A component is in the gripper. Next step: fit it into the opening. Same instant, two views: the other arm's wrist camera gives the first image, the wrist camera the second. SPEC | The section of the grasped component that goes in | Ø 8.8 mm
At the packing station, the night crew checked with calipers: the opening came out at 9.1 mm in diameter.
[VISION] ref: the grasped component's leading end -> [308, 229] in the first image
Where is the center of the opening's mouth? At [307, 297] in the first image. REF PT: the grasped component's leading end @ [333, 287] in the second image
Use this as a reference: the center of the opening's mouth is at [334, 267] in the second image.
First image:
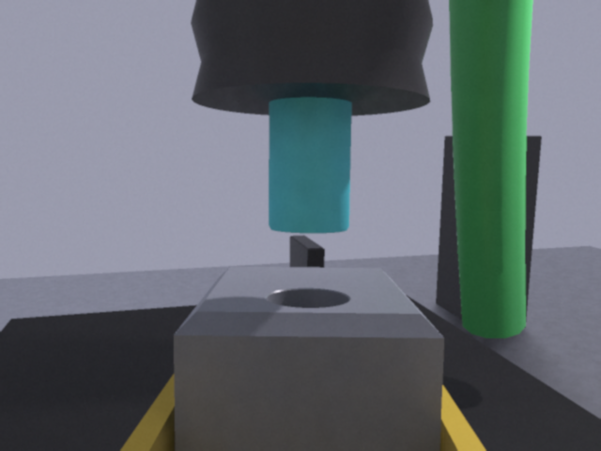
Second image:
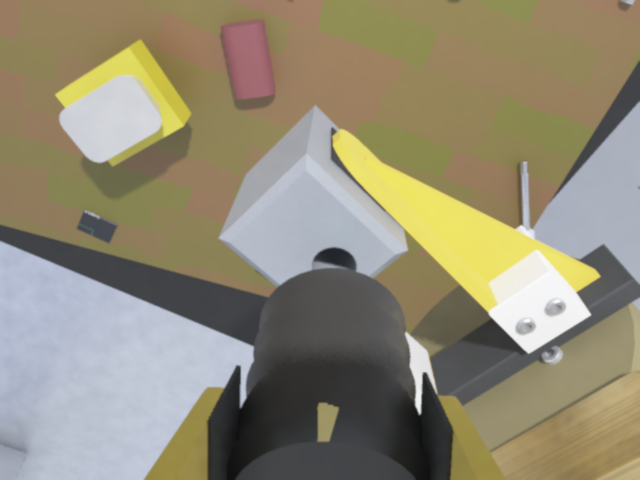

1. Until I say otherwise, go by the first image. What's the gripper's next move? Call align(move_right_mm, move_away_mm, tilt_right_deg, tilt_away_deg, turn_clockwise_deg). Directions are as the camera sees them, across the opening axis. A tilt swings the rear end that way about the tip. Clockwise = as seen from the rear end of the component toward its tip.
align(0.0, 0.0, 0, 0, 0)
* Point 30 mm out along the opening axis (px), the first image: [311, 16]
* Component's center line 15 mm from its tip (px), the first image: [310, 88]
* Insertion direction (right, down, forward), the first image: [-0.01, 0.99, 0.10]
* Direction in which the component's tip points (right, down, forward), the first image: [-0.01, 0.99, 0.10]
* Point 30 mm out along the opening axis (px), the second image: [331, 366]
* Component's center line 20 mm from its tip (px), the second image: [331, 355]
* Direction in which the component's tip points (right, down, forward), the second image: [0.04, -0.47, 0.88]
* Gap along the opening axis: 8 mm
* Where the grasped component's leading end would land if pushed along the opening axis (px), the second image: [334, 267]
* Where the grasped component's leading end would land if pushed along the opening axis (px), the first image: [307, 297]
